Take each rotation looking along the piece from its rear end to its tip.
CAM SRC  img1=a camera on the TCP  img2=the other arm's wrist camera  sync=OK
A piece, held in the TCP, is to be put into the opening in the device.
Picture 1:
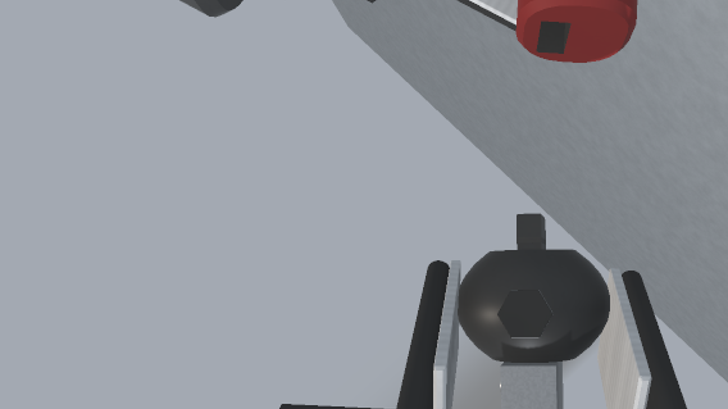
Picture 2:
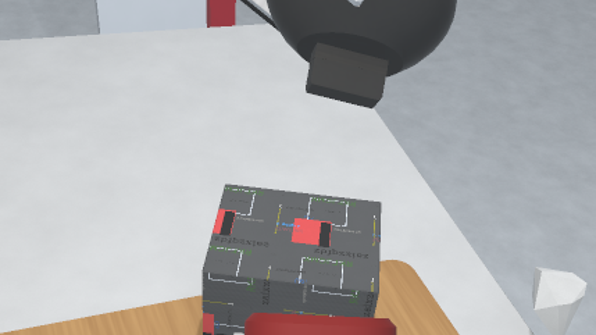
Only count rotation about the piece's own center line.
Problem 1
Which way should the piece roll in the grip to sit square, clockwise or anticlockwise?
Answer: clockwise
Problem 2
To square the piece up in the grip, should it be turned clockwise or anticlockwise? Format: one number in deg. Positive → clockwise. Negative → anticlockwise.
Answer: +8
